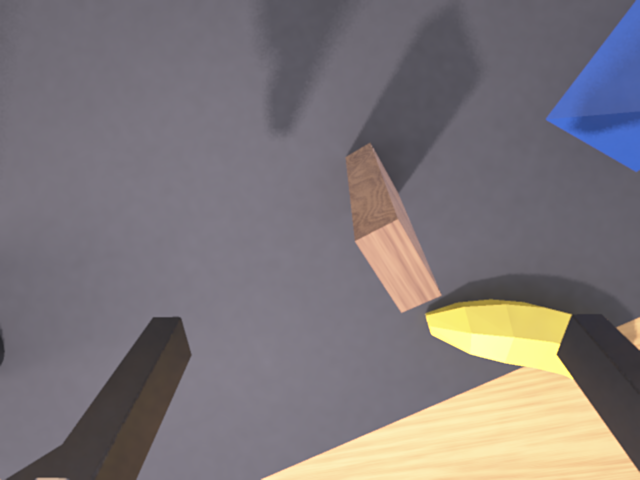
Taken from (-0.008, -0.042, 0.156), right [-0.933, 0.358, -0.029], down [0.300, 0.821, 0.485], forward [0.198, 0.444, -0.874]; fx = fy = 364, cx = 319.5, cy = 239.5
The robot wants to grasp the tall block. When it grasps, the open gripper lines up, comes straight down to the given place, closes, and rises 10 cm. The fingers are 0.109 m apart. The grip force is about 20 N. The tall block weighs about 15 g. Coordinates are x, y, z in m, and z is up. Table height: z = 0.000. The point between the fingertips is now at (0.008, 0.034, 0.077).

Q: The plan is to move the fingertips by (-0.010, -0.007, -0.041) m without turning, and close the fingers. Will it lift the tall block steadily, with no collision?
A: Yes.

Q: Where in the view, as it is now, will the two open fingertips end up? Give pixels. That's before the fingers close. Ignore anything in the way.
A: (237, 240) and (528, 236)

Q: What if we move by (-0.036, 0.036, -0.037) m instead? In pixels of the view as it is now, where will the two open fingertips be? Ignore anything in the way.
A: (338, 312) and (612, 310)

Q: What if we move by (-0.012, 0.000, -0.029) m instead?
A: (243, 270) and (553, 267)

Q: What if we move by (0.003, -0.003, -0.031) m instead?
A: (204, 274) and (505, 271)
